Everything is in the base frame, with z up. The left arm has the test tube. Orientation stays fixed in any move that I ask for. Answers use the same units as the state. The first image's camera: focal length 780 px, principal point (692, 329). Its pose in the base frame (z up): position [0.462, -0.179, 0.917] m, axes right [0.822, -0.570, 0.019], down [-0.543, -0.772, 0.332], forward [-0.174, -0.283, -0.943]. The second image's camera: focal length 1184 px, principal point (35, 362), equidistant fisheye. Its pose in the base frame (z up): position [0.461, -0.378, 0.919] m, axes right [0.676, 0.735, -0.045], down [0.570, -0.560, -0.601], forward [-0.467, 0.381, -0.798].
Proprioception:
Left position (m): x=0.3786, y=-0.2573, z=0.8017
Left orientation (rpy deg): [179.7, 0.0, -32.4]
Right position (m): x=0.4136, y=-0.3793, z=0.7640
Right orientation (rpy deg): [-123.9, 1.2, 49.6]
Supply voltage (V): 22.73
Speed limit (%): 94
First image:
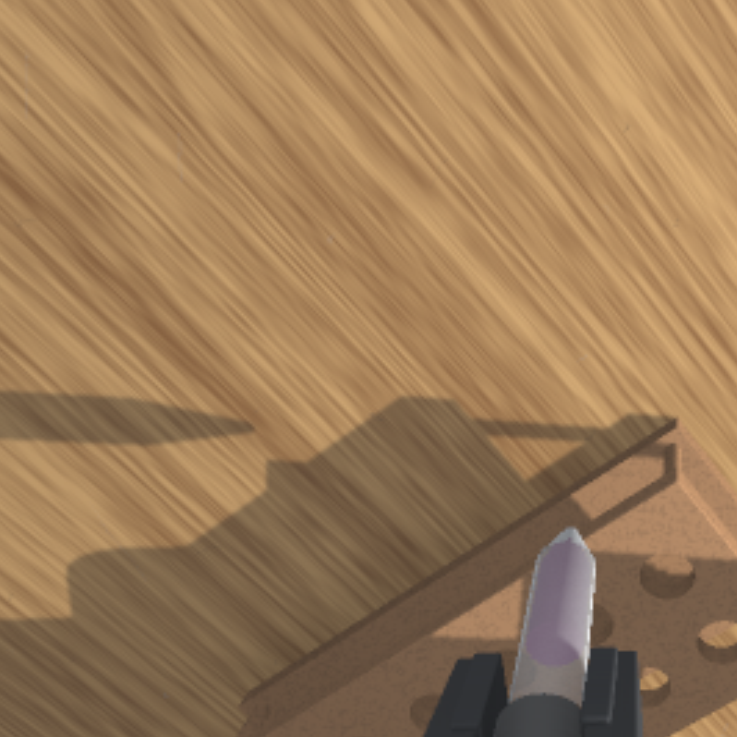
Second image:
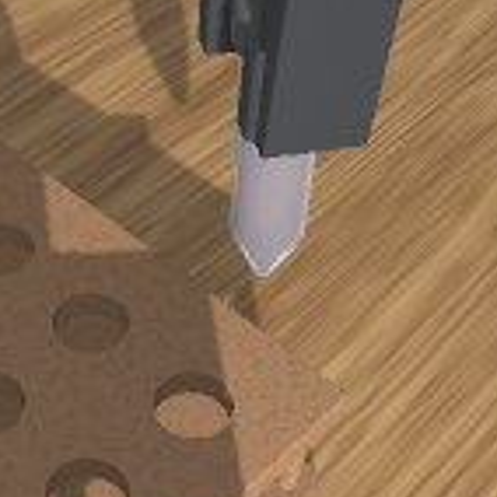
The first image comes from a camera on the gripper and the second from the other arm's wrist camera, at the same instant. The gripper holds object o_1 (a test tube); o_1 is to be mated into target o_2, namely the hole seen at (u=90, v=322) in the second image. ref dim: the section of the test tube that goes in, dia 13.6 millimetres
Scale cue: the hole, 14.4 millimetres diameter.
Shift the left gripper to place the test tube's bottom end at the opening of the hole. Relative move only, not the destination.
x=-0.0173, y=-0.0280, z=-0.0068
